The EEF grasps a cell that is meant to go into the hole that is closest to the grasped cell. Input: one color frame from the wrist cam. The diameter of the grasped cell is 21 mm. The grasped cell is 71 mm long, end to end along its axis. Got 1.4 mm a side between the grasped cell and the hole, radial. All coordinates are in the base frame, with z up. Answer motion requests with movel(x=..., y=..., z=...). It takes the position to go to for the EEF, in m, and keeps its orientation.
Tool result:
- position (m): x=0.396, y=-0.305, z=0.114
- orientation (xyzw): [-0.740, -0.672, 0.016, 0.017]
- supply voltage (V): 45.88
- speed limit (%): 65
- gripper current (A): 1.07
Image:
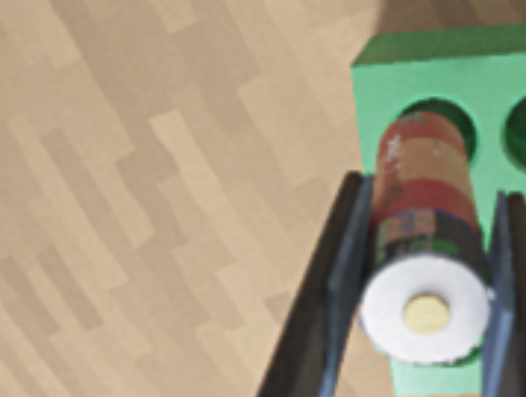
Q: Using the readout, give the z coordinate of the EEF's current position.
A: 0.114 m
